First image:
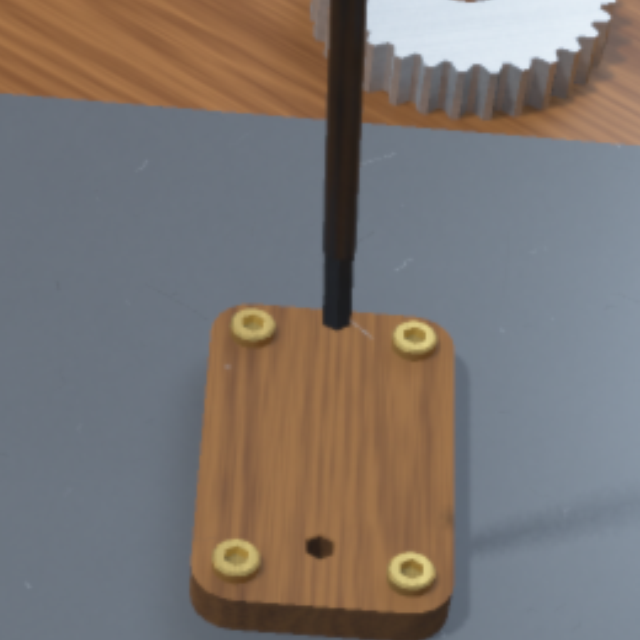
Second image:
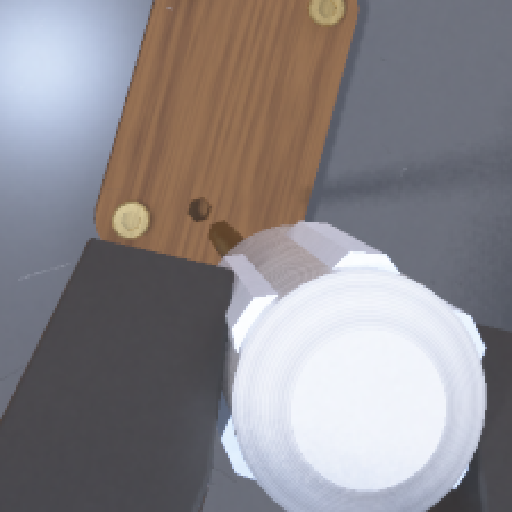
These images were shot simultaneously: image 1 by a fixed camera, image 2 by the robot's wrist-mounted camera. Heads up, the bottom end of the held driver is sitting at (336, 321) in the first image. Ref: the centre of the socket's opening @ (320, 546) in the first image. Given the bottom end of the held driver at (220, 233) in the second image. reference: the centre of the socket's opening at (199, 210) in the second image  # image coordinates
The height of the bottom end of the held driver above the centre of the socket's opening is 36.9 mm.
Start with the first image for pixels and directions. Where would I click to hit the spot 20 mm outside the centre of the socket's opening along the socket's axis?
(333, 432)

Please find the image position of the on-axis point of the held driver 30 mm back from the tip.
(345, 86)

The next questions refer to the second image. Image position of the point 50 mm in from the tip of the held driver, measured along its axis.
(252, 271)

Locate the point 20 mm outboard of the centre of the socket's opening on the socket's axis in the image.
(213, 222)

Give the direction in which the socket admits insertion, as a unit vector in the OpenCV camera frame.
[-0.19, 0.08, 0.98]

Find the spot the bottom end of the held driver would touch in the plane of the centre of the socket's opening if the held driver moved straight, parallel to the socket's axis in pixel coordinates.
(193, 208)

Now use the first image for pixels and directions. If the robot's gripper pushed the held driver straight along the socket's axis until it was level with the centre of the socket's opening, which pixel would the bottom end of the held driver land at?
(311, 545)

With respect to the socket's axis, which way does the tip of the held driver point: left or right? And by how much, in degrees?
right, 3 deg

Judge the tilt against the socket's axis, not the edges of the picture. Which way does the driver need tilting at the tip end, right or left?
Left

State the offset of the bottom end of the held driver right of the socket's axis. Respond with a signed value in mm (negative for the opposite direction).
-1.0

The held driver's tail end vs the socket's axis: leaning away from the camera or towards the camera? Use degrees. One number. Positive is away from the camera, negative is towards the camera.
1
